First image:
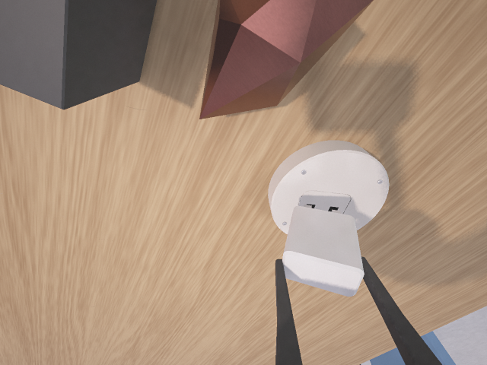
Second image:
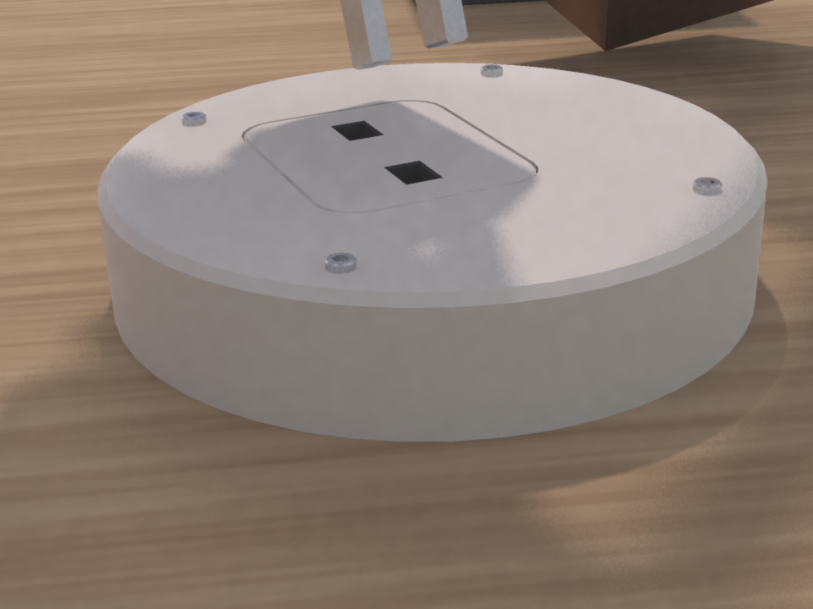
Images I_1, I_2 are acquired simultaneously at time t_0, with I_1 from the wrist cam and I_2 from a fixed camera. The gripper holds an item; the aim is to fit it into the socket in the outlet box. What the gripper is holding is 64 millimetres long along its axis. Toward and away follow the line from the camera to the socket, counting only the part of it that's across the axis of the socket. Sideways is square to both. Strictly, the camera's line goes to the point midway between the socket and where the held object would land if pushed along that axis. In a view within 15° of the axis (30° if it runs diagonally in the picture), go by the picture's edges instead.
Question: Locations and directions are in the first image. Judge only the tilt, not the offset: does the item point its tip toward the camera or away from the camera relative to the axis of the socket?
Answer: Away
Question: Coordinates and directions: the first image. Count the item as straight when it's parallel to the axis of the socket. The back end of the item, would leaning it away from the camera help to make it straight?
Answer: Yes
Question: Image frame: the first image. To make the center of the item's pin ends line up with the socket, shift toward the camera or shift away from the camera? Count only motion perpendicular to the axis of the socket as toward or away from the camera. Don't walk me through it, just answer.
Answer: Away
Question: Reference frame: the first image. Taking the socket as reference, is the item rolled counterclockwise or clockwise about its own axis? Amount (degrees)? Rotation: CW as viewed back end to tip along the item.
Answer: Counterclockwise, 10 degrees
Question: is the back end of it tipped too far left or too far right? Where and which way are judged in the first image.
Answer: left
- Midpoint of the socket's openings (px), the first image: [321, 208]
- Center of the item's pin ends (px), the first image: [321, 209]
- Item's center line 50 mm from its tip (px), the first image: [319, 256]
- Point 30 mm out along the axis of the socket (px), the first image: [335, 233]
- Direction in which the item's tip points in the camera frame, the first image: [0.34, -0.47, 0.81]
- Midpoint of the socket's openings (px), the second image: [383, 150]
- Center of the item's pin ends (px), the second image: [408, 56]
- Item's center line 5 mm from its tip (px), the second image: [402, 25]
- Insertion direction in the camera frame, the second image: [0.03, 0.89, 0.45]
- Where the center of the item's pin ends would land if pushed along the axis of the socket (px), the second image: [410, 127]
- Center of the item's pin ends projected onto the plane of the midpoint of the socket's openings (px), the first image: [316, 200]
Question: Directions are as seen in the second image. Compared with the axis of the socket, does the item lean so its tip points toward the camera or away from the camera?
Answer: Toward
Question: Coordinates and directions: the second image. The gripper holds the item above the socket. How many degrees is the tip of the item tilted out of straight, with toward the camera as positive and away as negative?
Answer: +20°
